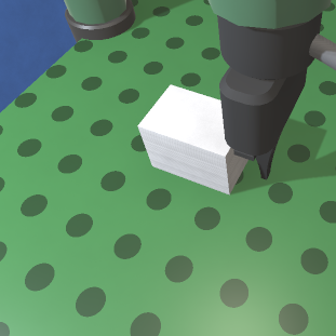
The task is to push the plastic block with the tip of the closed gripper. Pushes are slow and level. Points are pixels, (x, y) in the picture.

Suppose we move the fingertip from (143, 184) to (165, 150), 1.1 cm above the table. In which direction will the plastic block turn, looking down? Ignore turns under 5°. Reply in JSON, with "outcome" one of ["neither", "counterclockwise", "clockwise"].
{"outcome": "clockwise"}
